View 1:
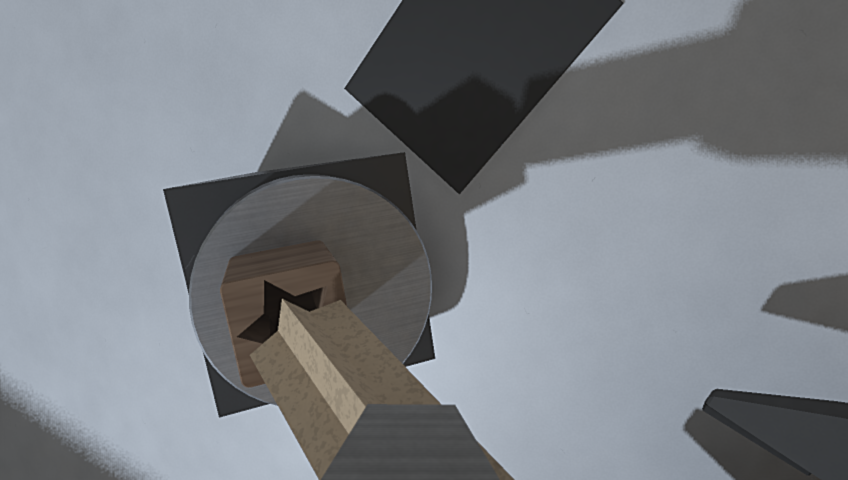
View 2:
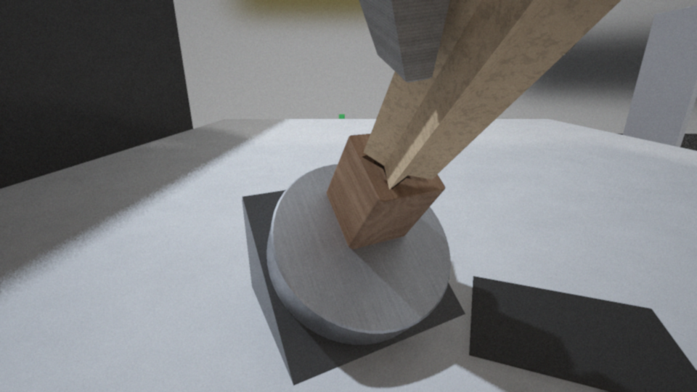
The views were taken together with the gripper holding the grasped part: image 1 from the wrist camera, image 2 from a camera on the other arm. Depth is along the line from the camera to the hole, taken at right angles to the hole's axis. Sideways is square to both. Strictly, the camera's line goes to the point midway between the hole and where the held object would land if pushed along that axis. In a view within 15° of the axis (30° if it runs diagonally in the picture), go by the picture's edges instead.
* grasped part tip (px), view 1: [302, 337]
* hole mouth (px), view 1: [291, 324]
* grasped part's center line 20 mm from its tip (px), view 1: [332, 377]
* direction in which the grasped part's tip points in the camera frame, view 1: [-0.55, -0.35, 0.76]
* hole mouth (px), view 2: [397, 161]
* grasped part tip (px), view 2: [400, 156]
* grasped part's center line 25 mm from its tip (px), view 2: [422, 123]
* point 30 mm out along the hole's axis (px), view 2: [433, 102]
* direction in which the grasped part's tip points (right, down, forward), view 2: [-0.12, 0.29, 0.95]
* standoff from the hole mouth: 6.1 mm
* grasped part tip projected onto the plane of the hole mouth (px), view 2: [394, 166]
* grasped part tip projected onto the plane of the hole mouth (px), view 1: [300, 330]
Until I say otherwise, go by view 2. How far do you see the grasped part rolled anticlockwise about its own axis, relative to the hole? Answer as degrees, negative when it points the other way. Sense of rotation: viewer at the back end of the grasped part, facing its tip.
-3
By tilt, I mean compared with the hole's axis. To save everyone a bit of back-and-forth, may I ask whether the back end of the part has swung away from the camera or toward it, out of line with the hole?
Toward
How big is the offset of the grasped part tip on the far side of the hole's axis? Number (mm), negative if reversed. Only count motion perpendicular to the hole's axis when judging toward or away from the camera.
-3.2
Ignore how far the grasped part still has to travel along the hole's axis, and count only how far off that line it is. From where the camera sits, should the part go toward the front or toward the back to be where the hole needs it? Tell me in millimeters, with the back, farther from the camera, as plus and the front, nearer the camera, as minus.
+3.2 mm
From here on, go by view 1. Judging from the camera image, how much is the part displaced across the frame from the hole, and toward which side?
2.2 mm toward the right
